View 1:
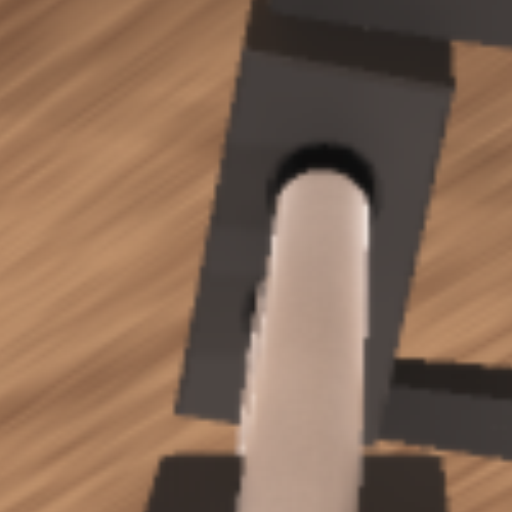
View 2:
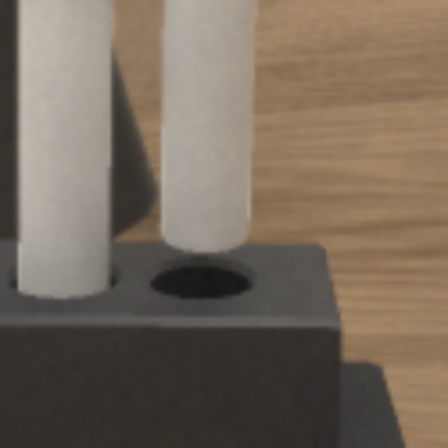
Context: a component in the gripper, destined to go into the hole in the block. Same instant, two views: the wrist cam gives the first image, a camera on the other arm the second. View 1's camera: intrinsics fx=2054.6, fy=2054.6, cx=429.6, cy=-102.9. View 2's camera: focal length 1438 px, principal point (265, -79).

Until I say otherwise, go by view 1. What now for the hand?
It's lined up and straight, so guide it straight in.
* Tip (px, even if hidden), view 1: (322, 209)
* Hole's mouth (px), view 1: (323, 194)
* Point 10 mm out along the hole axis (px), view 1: (320, 235)
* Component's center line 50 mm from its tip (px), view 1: (302, 468)
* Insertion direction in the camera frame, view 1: [-0.02, -0.28, 0.96]
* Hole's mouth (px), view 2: (200, 277)
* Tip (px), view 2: (204, 238)
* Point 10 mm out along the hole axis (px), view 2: (202, 189)
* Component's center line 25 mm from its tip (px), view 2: (209, 13)
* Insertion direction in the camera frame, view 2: [-0.03, 0.99, 0.13]
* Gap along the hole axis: 4.4 mm
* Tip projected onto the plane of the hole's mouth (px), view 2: (203, 277)
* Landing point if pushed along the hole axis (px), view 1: (323, 191)
